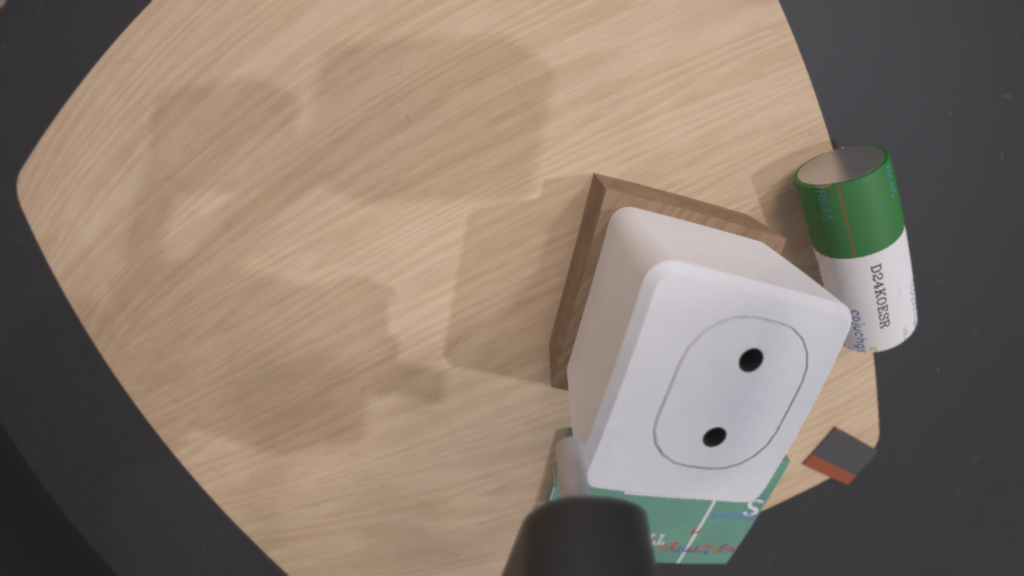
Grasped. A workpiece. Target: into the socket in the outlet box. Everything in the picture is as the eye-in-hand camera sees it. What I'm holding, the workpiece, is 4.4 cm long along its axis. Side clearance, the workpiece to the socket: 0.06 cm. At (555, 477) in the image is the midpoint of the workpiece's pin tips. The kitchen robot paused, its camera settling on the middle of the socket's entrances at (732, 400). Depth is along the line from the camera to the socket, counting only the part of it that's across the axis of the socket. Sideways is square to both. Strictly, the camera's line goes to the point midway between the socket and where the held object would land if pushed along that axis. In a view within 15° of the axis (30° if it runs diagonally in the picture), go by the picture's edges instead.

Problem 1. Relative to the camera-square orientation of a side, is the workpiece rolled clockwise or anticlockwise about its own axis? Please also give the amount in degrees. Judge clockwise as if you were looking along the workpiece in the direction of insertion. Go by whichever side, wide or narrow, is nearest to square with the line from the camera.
15° clockwise
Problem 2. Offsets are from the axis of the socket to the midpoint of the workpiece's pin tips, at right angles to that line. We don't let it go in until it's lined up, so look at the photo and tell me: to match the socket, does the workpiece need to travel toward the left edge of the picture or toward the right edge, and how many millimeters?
Toward the right edge, 35.3 mm
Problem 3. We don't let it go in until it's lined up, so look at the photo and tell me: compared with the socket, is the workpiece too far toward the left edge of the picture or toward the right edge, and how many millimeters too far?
Toward the left edge, 35.3 mm
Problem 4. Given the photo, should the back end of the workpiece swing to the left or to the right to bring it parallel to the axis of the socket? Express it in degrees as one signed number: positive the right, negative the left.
3
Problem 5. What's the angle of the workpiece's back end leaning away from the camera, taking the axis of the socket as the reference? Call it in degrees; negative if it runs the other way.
11
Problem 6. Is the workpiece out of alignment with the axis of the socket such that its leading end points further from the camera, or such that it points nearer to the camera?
nearer
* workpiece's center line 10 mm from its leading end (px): (558, 528)
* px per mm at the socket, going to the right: 4.8
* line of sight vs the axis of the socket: 41°
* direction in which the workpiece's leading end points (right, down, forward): [0.01, -0.54, 0.84]
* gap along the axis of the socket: 16.3 mm
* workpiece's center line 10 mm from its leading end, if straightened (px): (557, 521)
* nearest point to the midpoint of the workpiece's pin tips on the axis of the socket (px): (760, 451)
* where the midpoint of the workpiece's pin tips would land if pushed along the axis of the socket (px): (553, 421)
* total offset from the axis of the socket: 36.5 mm
